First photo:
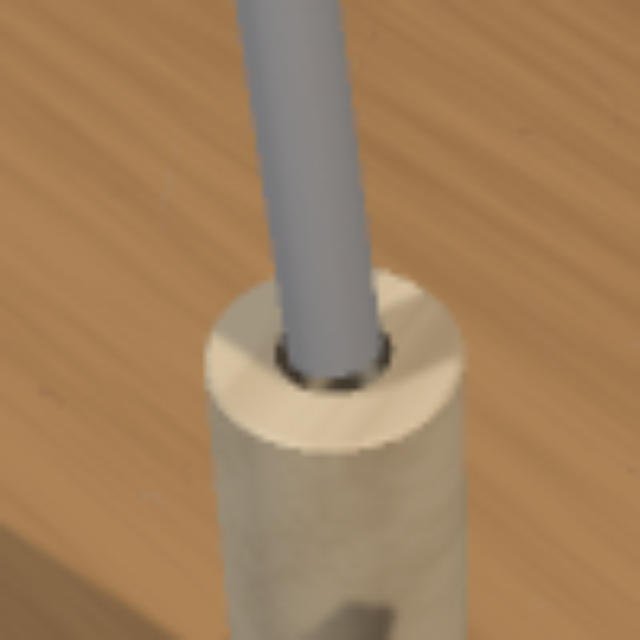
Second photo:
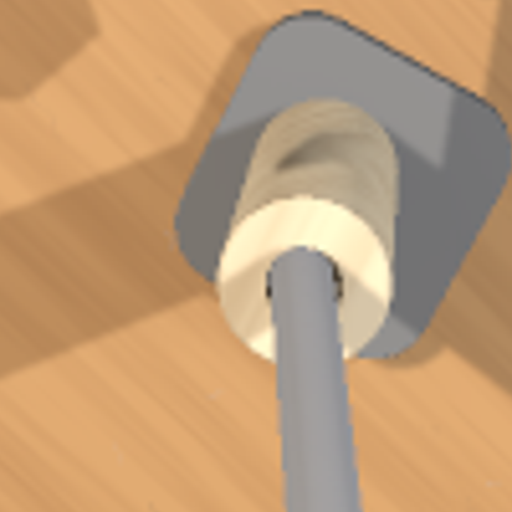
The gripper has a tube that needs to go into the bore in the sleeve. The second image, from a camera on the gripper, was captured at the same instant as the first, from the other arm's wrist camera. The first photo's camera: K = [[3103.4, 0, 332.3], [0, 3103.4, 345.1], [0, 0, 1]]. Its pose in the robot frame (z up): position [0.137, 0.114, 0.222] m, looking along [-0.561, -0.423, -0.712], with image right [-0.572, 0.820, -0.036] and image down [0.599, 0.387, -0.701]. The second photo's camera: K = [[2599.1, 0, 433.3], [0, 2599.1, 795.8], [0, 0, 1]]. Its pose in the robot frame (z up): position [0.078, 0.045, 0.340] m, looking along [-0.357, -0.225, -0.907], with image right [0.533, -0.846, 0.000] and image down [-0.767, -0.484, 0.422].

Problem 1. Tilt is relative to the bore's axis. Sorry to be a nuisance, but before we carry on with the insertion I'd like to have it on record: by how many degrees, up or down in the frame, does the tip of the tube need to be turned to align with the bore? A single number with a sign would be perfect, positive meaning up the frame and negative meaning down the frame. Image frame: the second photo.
-8°
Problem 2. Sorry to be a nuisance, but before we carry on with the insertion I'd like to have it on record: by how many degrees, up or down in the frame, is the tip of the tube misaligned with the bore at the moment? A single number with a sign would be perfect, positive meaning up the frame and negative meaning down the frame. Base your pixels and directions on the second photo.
+8°
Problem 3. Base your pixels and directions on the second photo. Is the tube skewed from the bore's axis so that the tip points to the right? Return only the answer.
no
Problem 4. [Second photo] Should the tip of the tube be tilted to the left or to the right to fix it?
The tip should be tilted to the right.
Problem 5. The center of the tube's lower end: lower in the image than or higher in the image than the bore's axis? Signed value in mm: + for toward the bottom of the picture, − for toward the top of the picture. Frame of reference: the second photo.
-1
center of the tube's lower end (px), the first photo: (334, 348)
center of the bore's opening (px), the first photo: (333, 352)
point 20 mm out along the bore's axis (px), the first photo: (323, 142)
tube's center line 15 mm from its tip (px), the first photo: (310, 172)
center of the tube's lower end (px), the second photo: (301, 276)
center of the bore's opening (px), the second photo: (304, 285)
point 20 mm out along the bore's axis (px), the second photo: (295, 334)
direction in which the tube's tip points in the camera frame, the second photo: [-0.08, -0.55, 0.83]
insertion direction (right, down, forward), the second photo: [0.00, -0.42, 0.91]
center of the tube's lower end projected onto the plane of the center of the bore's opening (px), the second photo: (302, 272)
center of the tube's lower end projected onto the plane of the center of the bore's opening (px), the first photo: (335, 366)
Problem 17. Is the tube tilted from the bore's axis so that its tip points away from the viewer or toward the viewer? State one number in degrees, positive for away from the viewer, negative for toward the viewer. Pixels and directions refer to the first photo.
-9
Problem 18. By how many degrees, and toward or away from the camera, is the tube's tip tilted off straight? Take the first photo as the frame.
9 degrees, toward the camera.
